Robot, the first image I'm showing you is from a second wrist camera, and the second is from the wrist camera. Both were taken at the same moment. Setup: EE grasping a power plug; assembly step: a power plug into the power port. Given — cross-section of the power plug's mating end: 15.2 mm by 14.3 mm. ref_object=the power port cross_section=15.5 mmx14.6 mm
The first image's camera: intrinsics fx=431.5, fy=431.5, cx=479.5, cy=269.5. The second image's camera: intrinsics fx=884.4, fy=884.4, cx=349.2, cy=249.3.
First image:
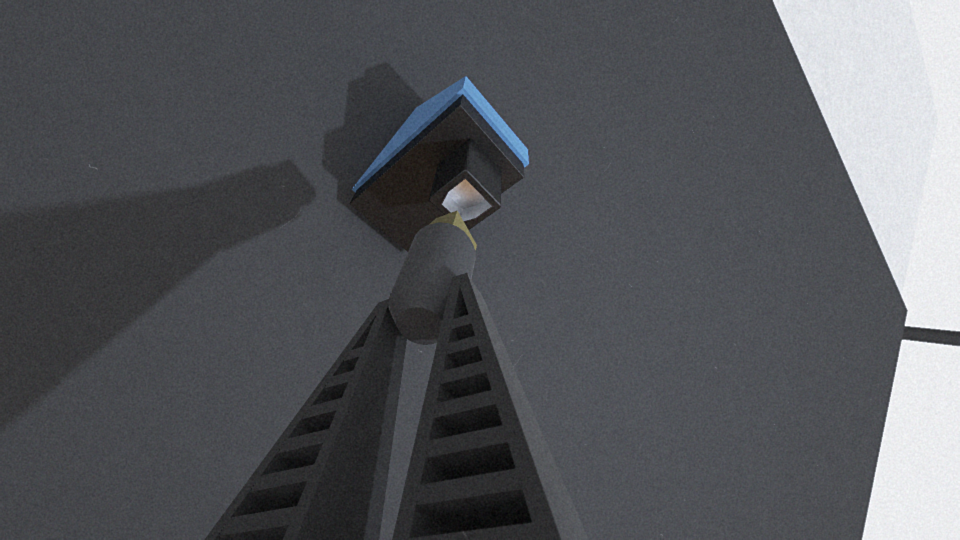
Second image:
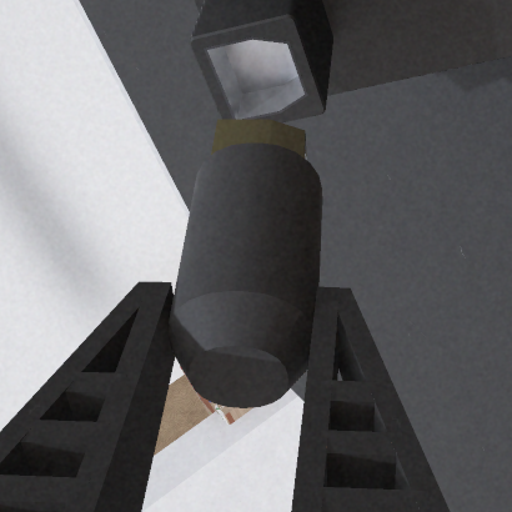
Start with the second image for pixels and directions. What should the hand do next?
Swing the power plug's tail end 3 degrees to the left and 4 degrees nearer to the camera, pivoting on its tip. Twist it 15 degrees anticlockwise, as seen from its tail end. Shift the power plug 4 mm to the left and 1 mm nearer to the camera. Then push it straight in.
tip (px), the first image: [449, 234]
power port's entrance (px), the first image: [465, 203]
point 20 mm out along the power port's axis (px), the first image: [460, 233]
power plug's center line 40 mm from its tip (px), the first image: [425, 310]
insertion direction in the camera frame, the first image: [0.05, -0.65, 0.76]
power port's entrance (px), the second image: [258, 77]
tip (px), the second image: [264, 154]
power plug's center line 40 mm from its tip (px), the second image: [243, 341]
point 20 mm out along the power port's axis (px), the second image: [244, 138]
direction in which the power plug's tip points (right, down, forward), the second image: [0.01, -0.72, 0.69]
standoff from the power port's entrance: 21 mm
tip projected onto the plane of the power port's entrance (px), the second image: [277, 88]
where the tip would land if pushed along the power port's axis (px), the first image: [454, 201]
